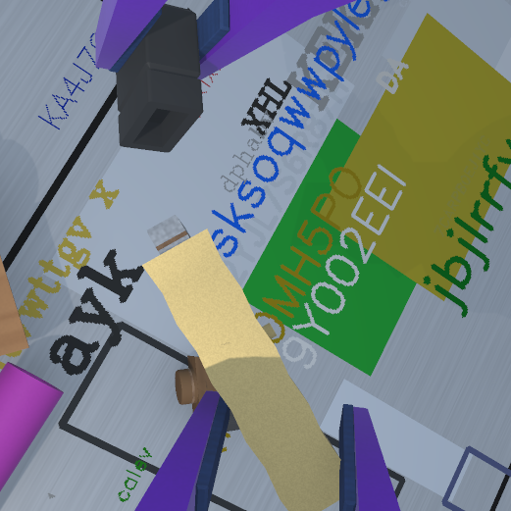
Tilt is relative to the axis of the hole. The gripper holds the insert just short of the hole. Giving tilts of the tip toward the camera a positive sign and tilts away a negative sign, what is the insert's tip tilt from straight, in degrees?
+8.1°

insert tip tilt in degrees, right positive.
-26.5

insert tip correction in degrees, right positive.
26.5
